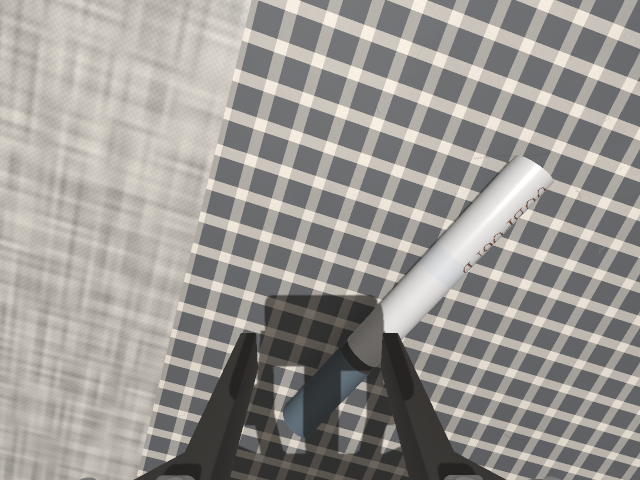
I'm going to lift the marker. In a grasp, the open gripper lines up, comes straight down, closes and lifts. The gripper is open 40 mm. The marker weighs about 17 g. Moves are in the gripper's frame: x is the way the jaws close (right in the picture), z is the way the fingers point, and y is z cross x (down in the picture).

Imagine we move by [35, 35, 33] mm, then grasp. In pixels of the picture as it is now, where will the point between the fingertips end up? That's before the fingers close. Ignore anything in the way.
[400, 378]

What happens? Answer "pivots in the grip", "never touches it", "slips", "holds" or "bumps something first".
bumps something first

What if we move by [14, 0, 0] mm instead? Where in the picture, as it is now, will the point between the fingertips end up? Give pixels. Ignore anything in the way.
[362, 351]

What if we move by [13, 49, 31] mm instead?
[349, 409]

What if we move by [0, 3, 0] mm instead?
[319, 359]

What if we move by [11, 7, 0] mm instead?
[352, 370]

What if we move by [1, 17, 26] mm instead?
[321, 352]
